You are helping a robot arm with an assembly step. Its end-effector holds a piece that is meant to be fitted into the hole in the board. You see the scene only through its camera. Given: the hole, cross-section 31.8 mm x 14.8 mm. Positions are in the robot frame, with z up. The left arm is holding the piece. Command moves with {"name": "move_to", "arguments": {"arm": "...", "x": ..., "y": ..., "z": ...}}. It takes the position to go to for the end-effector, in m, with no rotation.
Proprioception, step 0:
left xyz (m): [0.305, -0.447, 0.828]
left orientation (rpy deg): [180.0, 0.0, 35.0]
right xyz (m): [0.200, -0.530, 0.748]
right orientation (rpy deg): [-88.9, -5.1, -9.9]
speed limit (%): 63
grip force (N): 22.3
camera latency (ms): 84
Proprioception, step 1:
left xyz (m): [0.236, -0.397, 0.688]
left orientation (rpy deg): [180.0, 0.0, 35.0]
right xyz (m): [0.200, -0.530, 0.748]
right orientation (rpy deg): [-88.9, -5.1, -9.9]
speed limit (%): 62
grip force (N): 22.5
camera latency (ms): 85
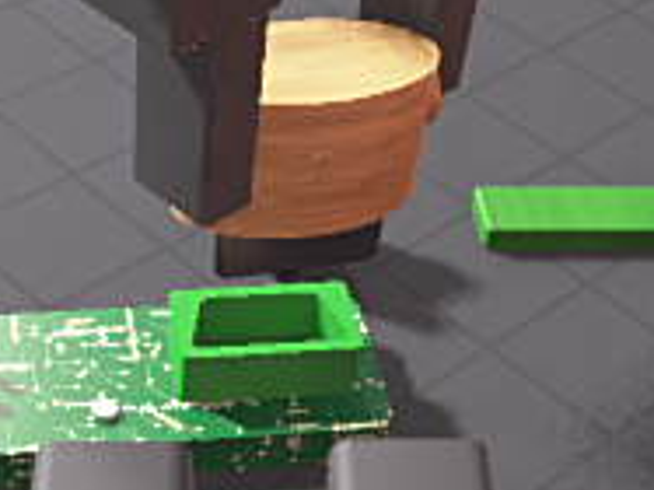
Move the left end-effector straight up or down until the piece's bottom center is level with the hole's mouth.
{"name": "move_to", "arguments": {"arm": "left", "x": 0.236, "y": -0.397, "z": 0.664}}

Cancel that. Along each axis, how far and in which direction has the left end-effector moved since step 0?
[-0.069, 0.050, -0.140]

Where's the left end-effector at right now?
[0.236, -0.397, 0.688]

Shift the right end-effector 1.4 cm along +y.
{"name": "move_to", "arguments": {"arm": "right", "x": 0.200, "y": -0.516, "z": 0.748}}
